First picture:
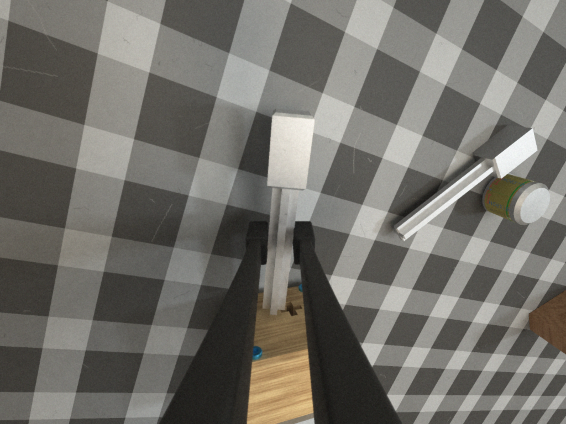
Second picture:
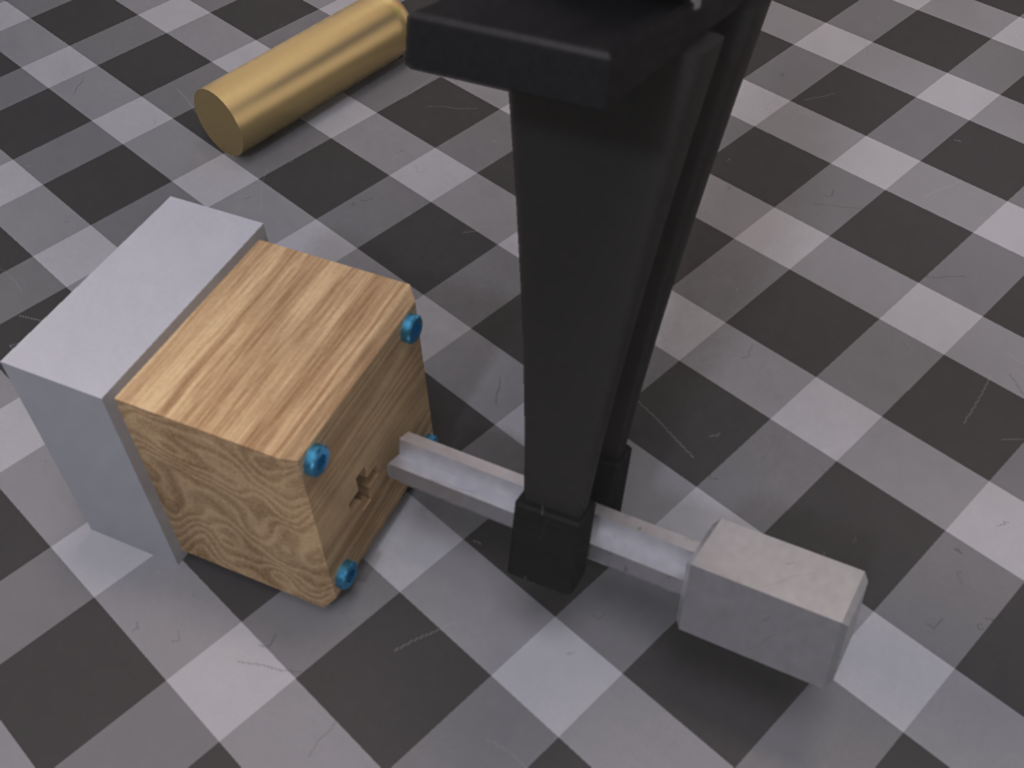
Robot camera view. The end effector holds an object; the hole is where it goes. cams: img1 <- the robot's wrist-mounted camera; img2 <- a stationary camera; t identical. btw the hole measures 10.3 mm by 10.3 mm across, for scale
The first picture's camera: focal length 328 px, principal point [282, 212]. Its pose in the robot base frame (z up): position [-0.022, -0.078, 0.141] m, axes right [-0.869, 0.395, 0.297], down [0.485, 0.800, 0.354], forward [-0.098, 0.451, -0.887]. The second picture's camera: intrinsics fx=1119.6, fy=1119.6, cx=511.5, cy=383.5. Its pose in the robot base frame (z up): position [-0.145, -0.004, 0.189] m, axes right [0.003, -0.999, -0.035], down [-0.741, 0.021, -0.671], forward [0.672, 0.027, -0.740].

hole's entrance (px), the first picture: [290, 308]
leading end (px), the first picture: [273, 308]
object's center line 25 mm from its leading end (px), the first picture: [278, 261]
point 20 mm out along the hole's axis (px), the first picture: [291, 272]
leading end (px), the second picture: [400, 456]
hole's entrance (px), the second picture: [363, 489]
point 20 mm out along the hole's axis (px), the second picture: [458, 523]
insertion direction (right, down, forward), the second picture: [-0.91, -0.29, 0.30]
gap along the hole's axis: 3.3 mm
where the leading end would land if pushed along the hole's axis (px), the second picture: [386, 450]
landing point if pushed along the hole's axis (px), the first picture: [273, 313]

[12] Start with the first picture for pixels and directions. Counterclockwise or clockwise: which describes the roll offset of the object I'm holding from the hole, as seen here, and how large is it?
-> Clockwise, 17°.

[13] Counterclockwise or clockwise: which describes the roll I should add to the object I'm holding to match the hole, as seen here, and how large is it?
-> Counterclockwise, 17°.

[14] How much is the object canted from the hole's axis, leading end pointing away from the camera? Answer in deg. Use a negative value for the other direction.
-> 2

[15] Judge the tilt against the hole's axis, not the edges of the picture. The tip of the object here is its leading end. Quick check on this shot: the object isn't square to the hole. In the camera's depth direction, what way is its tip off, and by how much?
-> Away from the camera, 2°

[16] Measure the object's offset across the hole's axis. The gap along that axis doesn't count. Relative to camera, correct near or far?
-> Far

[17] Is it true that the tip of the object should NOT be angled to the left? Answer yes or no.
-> yes

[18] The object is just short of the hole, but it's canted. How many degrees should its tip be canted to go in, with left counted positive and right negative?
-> -5°

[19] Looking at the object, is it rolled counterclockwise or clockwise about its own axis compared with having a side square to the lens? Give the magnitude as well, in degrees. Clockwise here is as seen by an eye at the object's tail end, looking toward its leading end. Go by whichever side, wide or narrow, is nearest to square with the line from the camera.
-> 3° counterclockwise

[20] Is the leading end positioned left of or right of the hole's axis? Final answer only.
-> left

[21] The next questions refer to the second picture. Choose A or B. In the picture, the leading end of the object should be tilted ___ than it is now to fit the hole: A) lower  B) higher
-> A

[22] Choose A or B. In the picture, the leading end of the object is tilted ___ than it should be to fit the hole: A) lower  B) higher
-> B

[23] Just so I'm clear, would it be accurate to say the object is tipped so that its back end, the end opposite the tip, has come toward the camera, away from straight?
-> Yes

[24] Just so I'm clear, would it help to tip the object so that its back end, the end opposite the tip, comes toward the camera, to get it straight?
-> No
